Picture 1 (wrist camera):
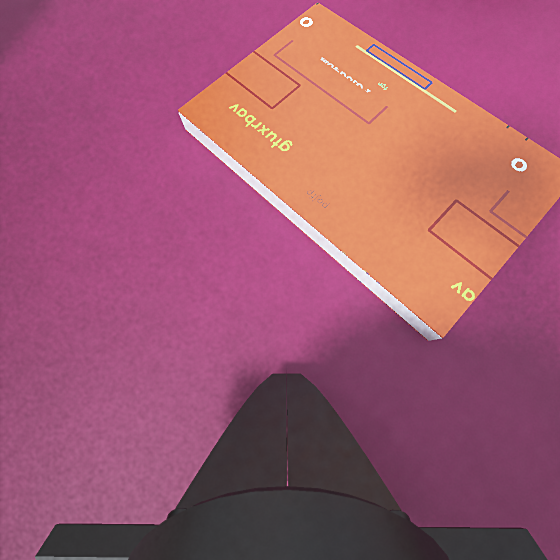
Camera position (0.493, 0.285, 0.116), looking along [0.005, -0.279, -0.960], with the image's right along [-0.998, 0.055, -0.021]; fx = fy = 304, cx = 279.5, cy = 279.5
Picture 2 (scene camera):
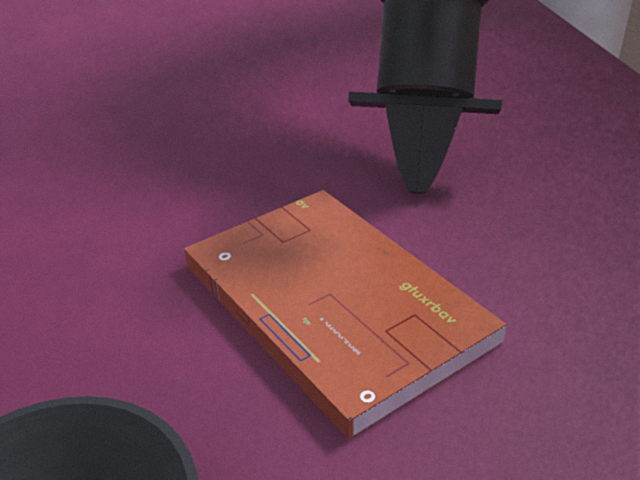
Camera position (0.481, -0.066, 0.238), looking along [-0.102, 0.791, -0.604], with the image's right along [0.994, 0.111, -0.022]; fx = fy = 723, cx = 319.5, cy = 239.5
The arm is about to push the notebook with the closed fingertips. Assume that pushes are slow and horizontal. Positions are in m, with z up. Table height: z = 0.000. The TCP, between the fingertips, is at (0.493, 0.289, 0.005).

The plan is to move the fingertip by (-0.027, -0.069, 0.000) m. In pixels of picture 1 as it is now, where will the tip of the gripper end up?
(341, 202)

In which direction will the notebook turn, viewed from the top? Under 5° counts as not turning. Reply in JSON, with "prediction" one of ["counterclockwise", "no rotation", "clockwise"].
{"prediction": "no rotation"}

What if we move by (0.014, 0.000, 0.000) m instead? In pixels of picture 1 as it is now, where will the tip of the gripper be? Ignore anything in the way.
(246, 384)

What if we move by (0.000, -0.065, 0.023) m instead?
(274, 181)

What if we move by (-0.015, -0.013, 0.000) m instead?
(325, 342)
